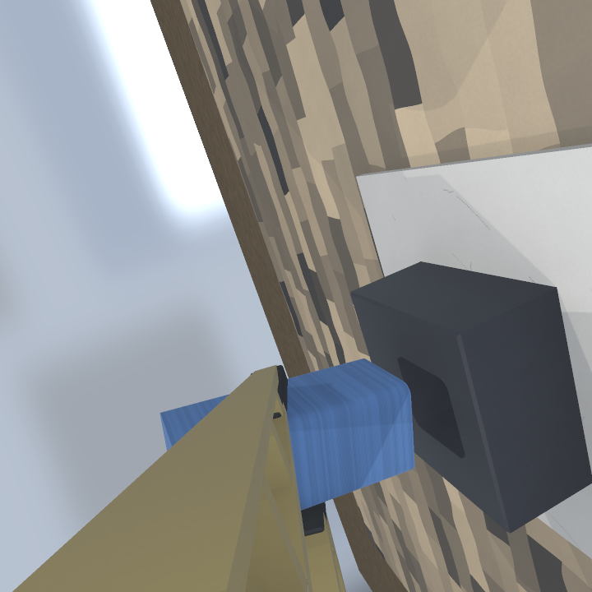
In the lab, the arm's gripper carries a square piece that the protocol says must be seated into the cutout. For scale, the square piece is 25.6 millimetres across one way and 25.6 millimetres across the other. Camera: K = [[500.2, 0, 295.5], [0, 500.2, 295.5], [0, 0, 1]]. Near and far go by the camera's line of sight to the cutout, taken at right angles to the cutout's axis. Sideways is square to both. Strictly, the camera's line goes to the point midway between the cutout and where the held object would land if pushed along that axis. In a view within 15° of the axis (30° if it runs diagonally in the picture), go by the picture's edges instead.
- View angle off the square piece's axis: 63°

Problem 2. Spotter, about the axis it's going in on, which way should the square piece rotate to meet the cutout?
Counterclockwise

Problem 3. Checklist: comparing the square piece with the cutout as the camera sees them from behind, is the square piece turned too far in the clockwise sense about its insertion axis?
Yes
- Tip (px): (386, 411)

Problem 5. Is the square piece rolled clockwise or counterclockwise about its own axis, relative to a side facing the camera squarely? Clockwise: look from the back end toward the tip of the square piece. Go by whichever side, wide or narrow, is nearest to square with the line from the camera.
Clockwise
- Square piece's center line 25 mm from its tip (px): (305, 436)
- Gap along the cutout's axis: 13.3 mm
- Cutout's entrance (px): (429, 405)
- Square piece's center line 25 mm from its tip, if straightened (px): (307, 450)
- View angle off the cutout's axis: 68°

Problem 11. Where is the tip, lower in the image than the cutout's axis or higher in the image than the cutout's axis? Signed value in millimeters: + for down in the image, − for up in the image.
-3.9

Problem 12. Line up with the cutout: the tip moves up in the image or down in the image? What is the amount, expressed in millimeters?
Down, 3.9 mm

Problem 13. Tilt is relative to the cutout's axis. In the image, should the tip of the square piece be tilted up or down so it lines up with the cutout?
up

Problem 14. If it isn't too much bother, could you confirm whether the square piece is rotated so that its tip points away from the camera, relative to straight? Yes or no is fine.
Yes

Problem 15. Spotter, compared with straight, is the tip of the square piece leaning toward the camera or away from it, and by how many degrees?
Away from the camera, 10°
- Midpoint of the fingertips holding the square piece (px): (288, 428)

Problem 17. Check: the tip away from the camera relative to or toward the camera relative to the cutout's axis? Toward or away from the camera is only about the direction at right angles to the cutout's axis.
Toward
